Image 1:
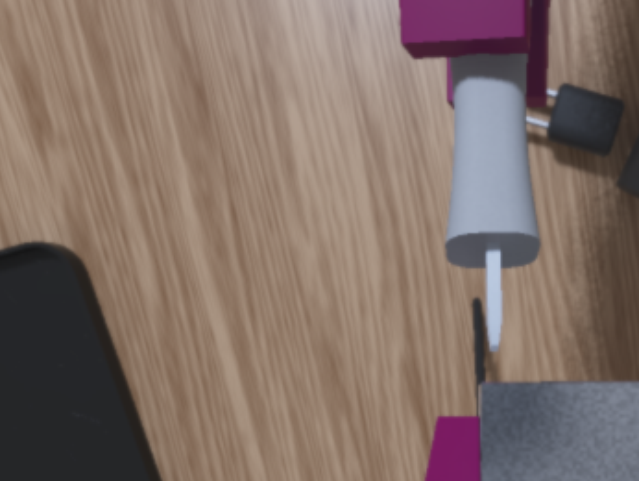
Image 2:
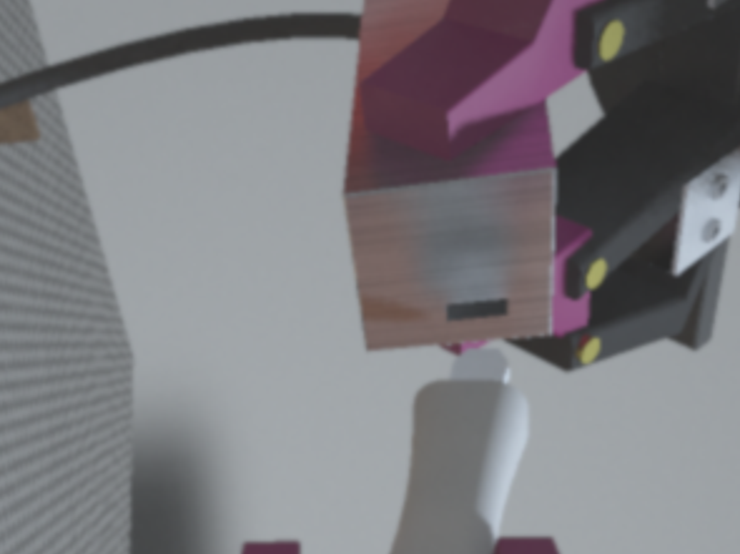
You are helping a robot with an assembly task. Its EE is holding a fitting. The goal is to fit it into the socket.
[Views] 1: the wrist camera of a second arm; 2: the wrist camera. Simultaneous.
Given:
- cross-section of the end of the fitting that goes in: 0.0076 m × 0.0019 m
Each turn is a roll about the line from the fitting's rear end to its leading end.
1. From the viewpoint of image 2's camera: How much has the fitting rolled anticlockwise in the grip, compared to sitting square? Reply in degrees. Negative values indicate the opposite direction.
11

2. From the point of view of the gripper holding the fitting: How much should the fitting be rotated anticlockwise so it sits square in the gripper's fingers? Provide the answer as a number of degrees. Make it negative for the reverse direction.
-11

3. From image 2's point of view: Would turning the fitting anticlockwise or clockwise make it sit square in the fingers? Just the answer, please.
Clockwise
